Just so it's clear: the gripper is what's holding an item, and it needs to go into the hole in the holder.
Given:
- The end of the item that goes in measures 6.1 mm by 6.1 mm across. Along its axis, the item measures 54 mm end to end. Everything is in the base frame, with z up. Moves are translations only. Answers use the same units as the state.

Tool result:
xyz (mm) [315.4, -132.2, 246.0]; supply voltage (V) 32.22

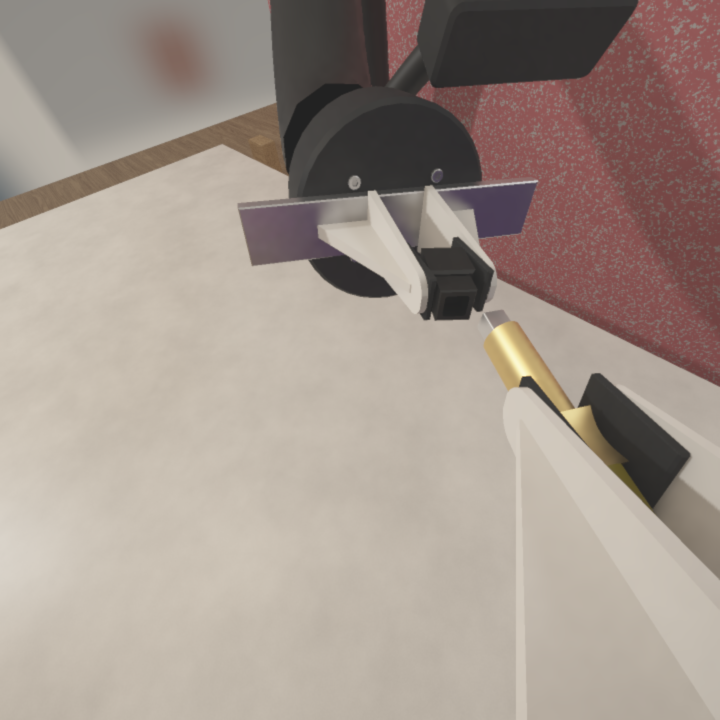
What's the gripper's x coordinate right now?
315.4
